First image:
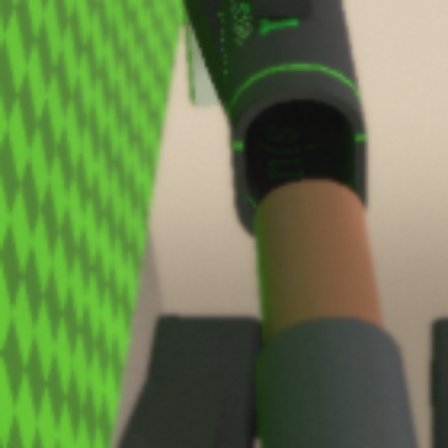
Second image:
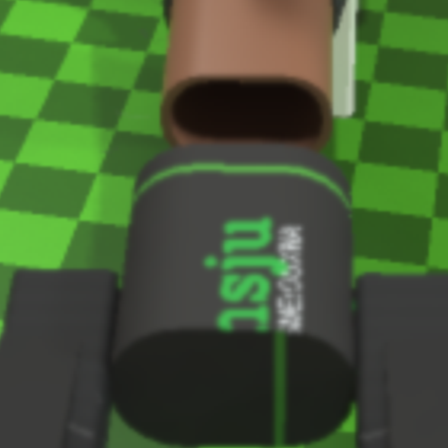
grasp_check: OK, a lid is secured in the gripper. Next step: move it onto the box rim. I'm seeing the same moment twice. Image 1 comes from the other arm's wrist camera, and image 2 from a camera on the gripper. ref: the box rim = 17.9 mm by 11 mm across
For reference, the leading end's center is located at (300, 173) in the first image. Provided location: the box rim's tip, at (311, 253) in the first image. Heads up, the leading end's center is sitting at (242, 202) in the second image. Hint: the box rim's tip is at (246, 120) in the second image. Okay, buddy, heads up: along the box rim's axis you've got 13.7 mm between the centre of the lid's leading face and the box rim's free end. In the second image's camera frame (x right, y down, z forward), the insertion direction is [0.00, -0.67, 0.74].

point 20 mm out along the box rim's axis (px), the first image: (296, 139)
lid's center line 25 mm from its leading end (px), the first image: (284, 48)
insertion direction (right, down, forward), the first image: [0.13, 0.65, -0.75]
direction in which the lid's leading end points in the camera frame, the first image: [0.13, 0.65, -0.75]
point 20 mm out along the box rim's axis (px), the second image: (240, 243)
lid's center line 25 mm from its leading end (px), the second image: (233, 381)
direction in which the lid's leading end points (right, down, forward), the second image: [0.00, -0.67, 0.74]
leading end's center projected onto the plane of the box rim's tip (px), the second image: (246, 120)
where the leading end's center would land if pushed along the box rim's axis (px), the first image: (311, 253)
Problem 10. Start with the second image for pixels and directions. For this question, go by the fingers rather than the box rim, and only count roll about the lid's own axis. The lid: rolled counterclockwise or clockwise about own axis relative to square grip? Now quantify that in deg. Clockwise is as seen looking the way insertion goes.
0°
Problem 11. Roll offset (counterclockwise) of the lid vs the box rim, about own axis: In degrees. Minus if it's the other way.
0
